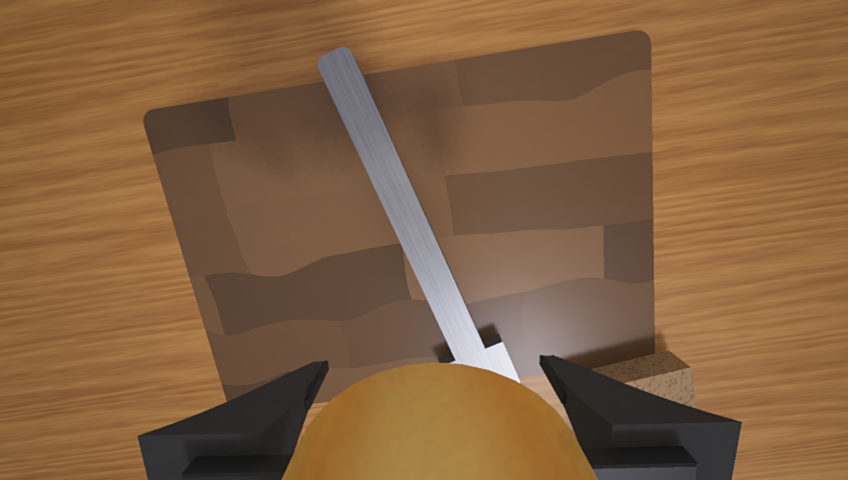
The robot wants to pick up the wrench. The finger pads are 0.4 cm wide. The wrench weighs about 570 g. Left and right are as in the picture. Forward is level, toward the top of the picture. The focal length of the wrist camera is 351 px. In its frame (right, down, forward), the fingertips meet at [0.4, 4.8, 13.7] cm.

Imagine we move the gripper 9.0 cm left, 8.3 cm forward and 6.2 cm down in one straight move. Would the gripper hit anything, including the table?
No

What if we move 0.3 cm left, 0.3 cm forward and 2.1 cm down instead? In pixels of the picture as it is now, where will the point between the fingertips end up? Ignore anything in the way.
[424, 330]

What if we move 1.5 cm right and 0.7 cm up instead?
[475, 372]

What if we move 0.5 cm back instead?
[433, 373]

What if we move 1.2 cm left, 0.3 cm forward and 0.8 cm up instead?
[400, 365]

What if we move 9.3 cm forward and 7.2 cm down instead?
[432, 130]

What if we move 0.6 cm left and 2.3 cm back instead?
[419, 413]

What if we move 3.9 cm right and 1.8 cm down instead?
[521, 340]
